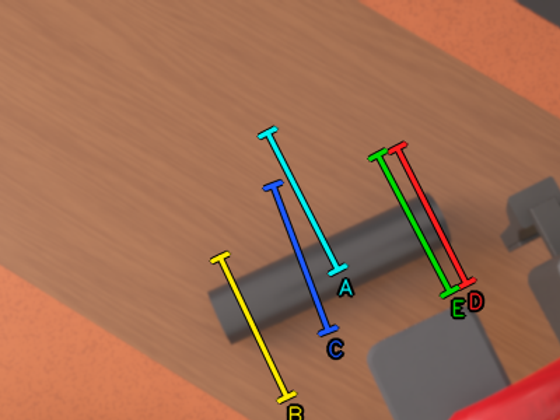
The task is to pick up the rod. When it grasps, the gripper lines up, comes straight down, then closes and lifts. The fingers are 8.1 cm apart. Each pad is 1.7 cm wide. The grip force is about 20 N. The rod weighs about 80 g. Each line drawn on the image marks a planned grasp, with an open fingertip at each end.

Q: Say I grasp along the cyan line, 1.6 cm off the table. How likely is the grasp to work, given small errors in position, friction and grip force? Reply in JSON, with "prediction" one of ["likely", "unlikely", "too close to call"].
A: {"prediction": "unlikely"}
